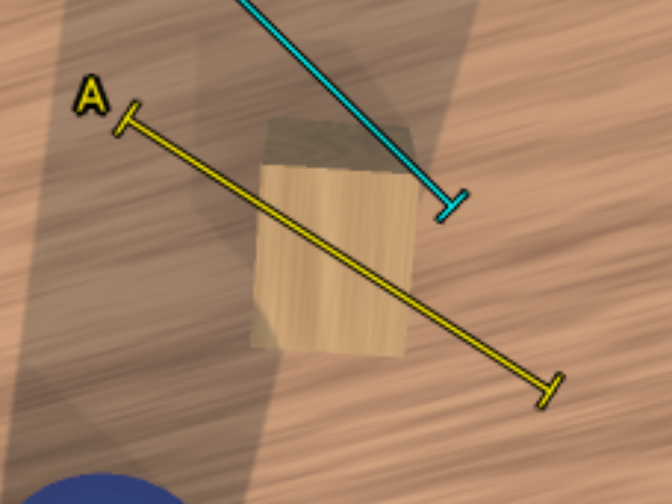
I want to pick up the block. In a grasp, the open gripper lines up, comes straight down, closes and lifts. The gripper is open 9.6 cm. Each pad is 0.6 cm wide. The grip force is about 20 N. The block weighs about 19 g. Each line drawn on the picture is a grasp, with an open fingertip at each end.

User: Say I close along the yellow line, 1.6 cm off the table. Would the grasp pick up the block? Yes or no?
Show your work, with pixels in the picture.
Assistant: Open fingertips: [126, 118] and [550, 391]
Way in: clear.
The fingers overlap it by 1.8 cm from their tips.
Width at the pads: 3.4 cm
Once gripped, the pads press on it about 15° from head-on.
Weight: about 19 g
Center of mass: [333, 231], 0.4 cm horizontally from the middle of where it's gripped
The pads can hold that.
Answer: Yes
